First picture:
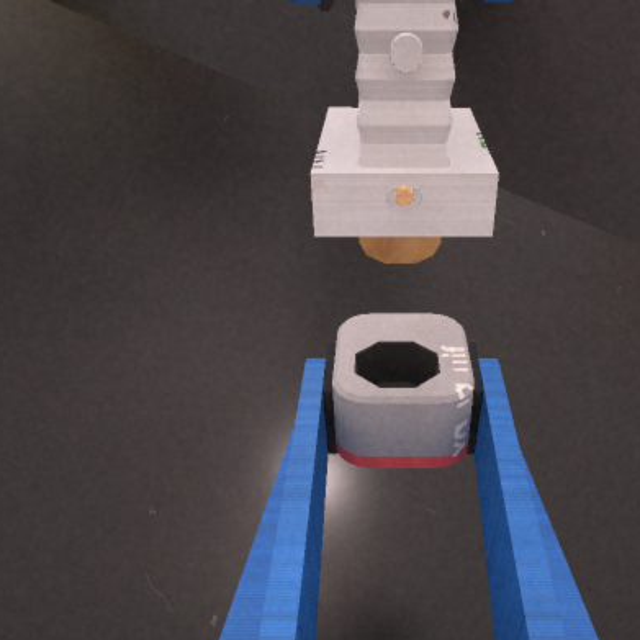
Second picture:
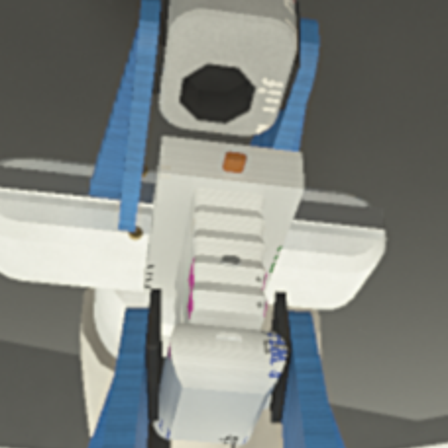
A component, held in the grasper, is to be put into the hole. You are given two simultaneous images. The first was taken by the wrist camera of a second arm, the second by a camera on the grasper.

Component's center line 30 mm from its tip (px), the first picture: [402, 83]
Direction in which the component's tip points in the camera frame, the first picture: [0.00, 0.81, 0.59]
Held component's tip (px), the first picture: [399, 249]
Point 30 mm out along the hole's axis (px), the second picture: [215, 184]
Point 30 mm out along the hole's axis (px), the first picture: [398, 233]
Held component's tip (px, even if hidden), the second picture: [216, 174]
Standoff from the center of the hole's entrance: 27 mm
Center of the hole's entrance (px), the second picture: [217, 95]
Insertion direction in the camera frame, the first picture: [0.00, 0.81, 0.59]
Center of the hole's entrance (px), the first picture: [396, 363]
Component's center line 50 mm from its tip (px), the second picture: [214, 358]
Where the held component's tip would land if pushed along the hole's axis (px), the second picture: [217, 95]
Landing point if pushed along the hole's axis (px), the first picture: [397, 363]
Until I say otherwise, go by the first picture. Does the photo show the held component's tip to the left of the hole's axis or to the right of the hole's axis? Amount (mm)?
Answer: 0 mm
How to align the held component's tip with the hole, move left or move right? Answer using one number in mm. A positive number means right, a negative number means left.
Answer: 0
